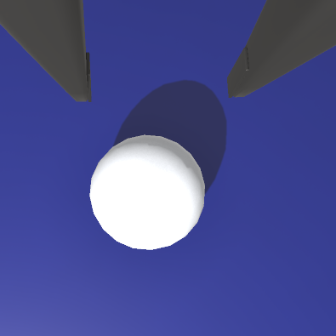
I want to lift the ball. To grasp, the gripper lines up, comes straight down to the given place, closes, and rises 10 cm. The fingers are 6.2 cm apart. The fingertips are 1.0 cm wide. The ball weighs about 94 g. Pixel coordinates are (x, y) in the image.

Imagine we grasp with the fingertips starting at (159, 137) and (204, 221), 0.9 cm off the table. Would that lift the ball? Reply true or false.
false
